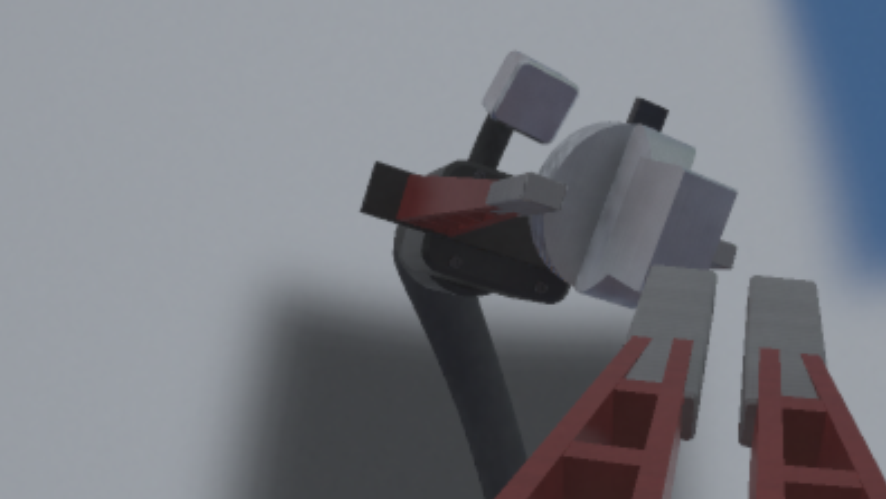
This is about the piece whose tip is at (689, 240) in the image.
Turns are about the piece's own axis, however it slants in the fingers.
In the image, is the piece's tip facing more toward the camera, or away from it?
toward

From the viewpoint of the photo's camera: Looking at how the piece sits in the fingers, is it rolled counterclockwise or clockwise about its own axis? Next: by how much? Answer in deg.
clockwise, 1 degree
